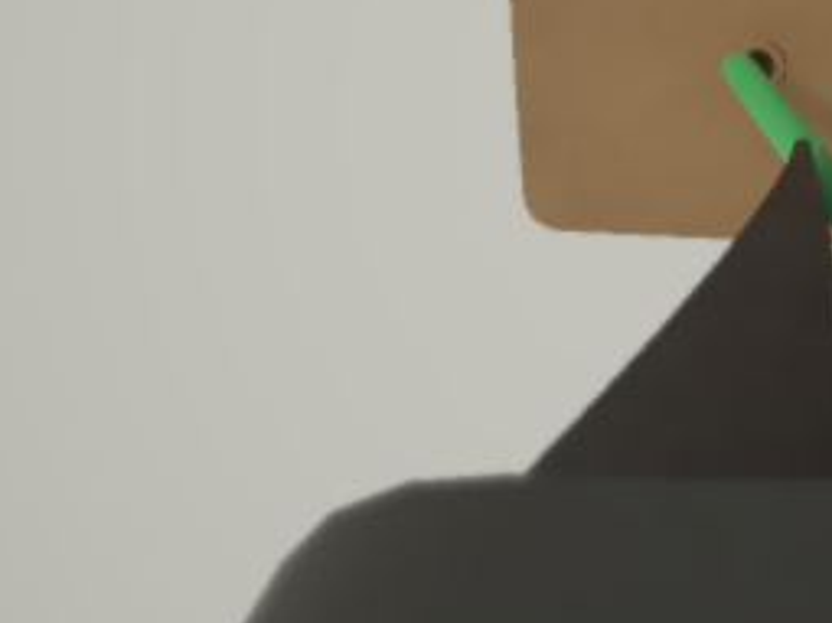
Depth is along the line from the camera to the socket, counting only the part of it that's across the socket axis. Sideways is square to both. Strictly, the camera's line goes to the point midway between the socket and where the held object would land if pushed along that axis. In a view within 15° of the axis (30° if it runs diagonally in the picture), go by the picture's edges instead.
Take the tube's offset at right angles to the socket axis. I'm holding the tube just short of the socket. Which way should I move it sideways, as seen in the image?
Right.
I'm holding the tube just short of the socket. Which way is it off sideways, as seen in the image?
Left.
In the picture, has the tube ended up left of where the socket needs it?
Yes
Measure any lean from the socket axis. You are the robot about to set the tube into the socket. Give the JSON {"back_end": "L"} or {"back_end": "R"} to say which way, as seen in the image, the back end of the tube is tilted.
{"back_end": "R"}
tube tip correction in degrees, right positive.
17
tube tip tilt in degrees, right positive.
-17
